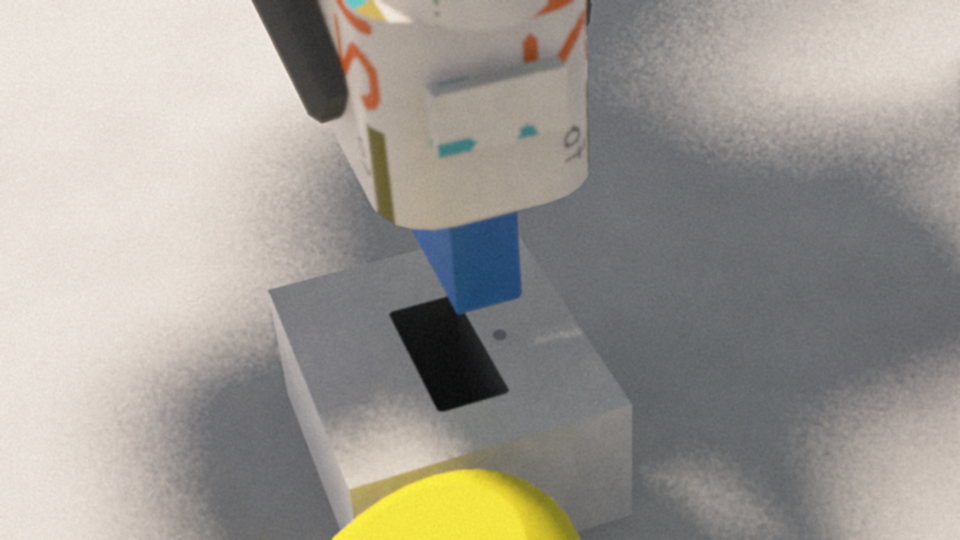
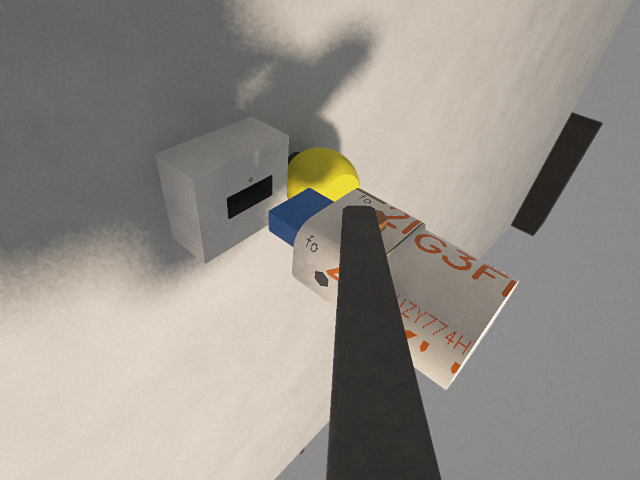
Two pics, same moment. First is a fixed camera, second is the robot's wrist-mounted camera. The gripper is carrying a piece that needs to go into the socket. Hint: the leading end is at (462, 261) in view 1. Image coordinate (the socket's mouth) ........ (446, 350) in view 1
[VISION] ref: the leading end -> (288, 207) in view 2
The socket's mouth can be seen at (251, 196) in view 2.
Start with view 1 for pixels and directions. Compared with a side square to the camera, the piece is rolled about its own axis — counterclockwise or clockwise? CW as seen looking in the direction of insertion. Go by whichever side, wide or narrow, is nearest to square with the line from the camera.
Counterclockwise
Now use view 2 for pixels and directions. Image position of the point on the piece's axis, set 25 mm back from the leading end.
(339, 239)
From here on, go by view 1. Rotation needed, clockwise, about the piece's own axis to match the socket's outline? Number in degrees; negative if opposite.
-1
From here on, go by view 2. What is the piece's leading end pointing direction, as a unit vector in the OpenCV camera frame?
[-0.76, -0.49, 0.44]
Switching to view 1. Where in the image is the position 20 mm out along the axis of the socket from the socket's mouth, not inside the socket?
(435, 238)
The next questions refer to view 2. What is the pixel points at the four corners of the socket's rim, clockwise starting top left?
(226, 198), (272, 174), (272, 195), (228, 220)
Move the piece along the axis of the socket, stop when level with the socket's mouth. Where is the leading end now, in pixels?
(256, 188)
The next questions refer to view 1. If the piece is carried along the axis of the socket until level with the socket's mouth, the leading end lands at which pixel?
(471, 359)
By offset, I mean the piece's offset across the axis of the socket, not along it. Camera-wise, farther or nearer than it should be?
Nearer
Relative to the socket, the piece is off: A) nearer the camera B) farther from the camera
A
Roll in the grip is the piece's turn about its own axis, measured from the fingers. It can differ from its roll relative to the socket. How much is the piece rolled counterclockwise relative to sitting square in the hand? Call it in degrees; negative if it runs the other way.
-7
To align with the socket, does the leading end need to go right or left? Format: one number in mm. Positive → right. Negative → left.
-3
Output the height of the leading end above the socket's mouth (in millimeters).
18
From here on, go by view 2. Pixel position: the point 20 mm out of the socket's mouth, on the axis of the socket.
(287, 219)
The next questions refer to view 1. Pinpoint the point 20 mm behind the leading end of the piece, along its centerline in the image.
(451, 135)
